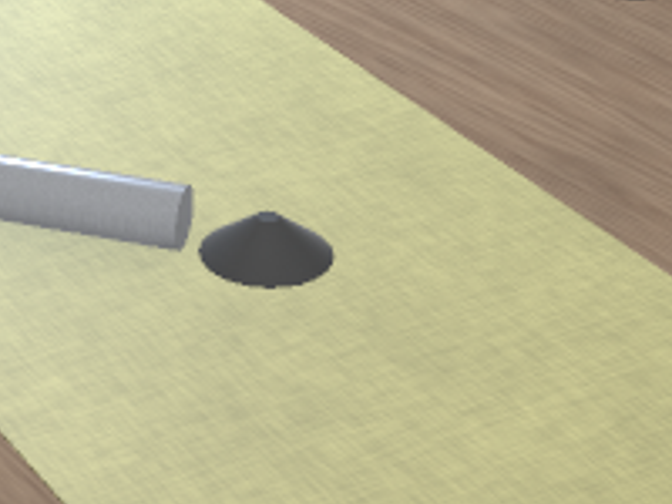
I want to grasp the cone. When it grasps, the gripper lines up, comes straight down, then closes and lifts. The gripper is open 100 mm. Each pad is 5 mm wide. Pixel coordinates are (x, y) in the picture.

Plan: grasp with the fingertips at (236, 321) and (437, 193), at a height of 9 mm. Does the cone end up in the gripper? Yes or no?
No
